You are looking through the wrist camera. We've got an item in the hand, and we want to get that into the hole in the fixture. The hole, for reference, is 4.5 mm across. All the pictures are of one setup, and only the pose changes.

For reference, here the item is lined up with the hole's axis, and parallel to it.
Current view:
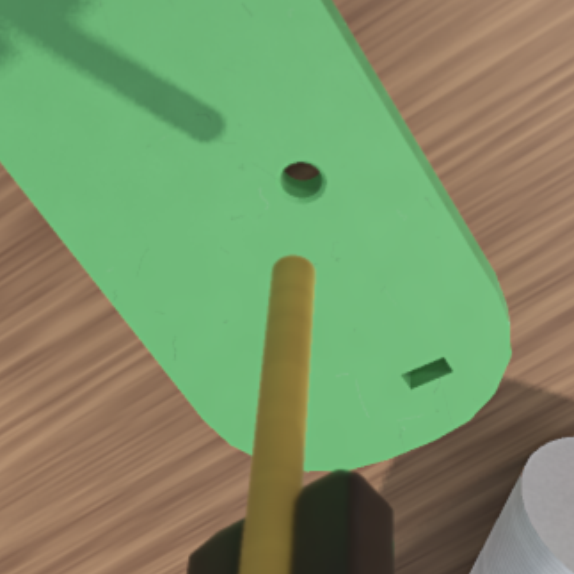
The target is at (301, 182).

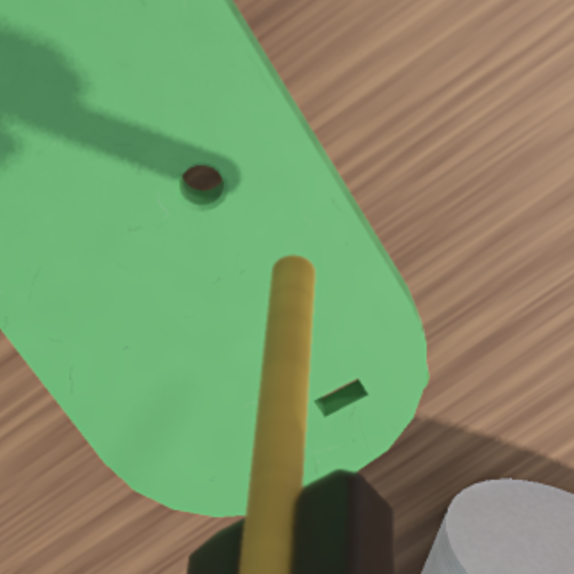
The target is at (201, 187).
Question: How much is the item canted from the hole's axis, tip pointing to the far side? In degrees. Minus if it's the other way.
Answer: -8
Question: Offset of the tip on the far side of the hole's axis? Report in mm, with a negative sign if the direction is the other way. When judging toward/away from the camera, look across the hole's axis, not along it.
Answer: +3
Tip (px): (293, 273)
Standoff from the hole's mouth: 12 mm

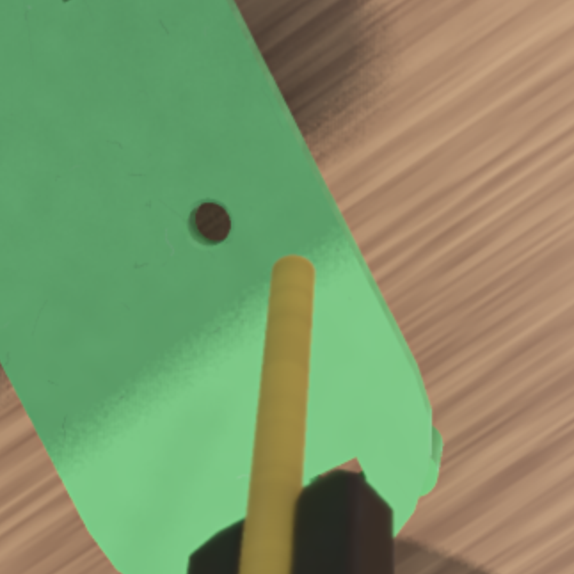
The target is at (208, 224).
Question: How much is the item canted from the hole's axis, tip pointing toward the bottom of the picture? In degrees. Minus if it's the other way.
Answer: -26
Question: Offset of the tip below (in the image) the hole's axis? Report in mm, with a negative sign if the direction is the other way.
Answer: +3
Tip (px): (293, 273)
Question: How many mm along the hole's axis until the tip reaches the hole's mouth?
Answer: Unclear when looking along the axis: roughly 0 to 14 mm. A side view would help.

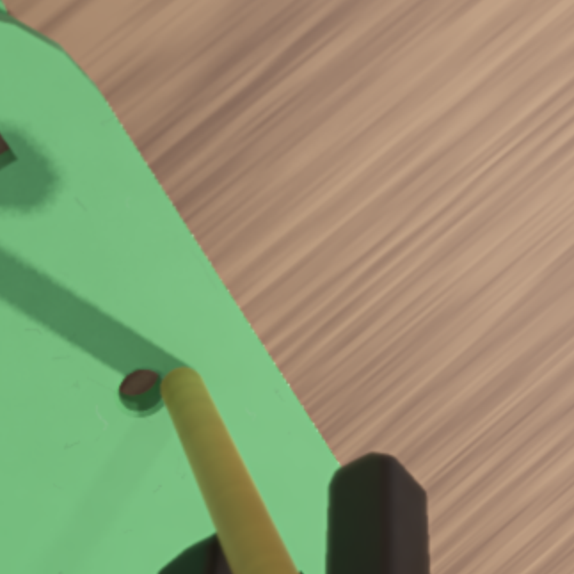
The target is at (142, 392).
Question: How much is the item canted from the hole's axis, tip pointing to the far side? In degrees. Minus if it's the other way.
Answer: +7
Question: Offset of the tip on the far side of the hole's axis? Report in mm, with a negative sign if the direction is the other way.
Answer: +1
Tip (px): (182, 387)
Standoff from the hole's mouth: 0 mm

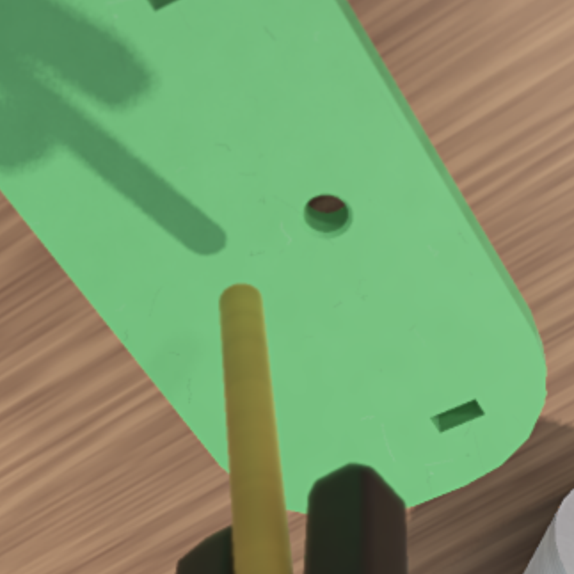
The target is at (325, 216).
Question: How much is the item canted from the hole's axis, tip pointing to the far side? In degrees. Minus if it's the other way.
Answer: +5
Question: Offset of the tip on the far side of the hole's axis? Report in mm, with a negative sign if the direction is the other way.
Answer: +6
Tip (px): (240, 301)
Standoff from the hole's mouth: 7 mm

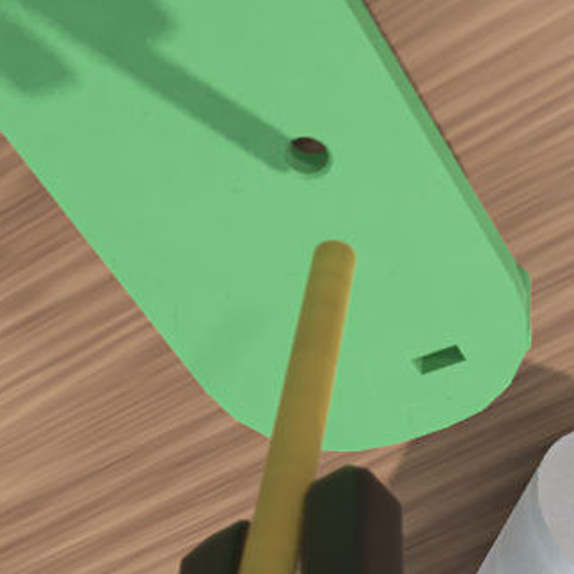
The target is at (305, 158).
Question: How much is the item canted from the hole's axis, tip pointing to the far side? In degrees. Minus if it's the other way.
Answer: +1
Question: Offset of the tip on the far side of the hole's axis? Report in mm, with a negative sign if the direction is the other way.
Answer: +3
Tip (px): (334, 257)
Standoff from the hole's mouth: 10 mm

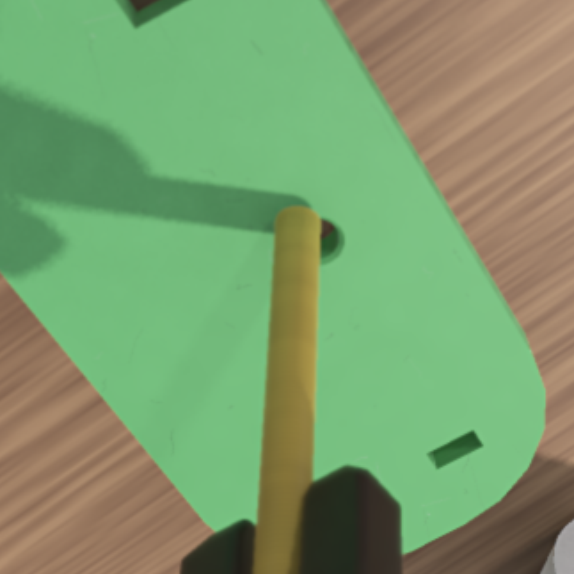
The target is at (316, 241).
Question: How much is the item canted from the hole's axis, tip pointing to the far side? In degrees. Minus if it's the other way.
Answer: -15
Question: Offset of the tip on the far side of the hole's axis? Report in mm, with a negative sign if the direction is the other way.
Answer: -3
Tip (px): (297, 222)
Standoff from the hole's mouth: 1 mm

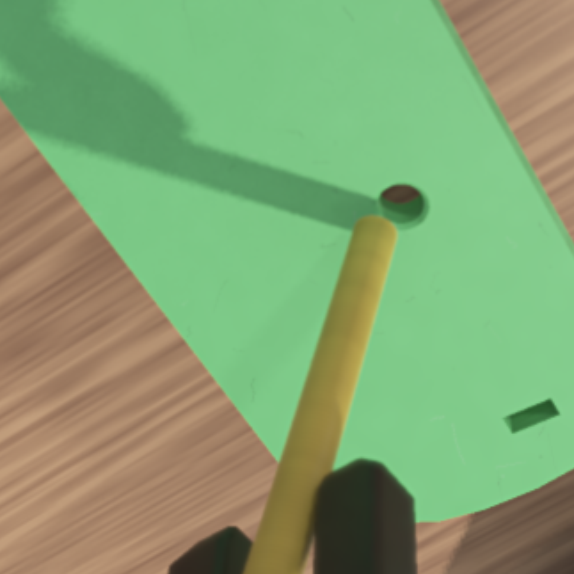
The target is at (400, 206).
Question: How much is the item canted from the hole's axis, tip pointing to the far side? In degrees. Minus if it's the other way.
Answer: -7
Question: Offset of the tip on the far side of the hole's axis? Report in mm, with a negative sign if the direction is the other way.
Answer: +2
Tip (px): (375, 232)
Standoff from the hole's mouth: 2 mm
